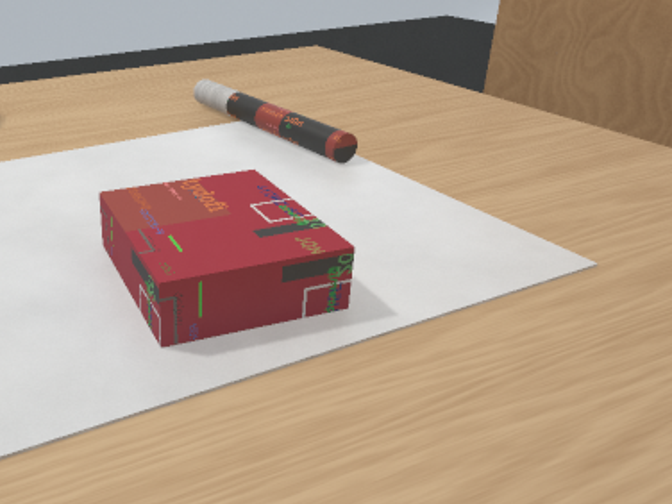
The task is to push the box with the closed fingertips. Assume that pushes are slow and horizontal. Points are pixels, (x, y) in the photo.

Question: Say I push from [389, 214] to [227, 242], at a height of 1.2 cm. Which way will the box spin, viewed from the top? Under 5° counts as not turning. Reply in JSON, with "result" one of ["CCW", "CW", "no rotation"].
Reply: {"result": "no rotation"}
